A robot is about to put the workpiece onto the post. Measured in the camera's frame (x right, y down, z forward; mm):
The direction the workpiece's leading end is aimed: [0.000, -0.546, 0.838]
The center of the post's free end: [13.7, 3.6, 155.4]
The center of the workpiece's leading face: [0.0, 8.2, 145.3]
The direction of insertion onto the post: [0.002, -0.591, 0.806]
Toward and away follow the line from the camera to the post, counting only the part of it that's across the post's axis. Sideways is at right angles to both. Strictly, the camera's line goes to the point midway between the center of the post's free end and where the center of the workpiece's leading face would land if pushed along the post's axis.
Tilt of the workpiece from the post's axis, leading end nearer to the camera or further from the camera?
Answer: Further
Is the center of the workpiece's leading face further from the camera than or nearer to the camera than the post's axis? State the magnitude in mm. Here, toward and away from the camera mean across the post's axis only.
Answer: 3.3 mm nearer
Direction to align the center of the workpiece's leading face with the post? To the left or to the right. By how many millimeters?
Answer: 13.4 mm right
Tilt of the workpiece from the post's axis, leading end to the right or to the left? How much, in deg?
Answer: 0 deg
